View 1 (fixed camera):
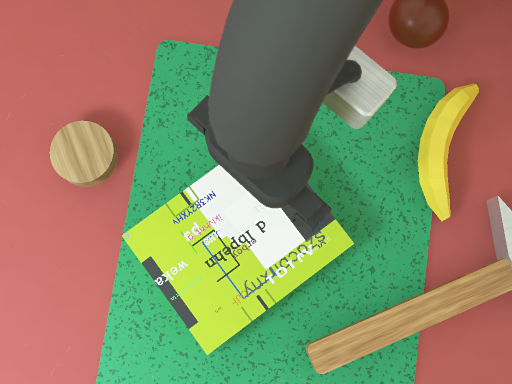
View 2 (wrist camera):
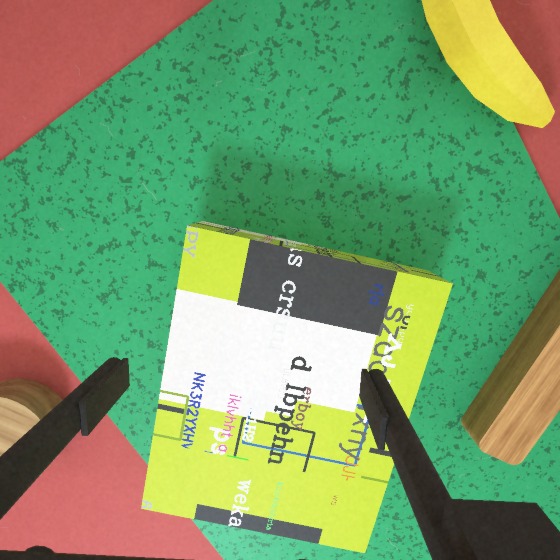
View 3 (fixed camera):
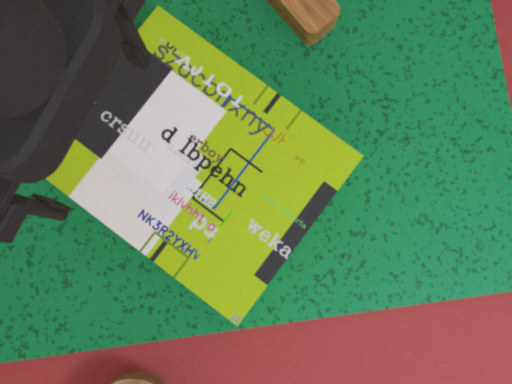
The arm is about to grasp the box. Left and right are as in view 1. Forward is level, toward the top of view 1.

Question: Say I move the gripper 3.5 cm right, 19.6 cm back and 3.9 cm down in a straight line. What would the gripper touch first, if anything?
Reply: Nothing
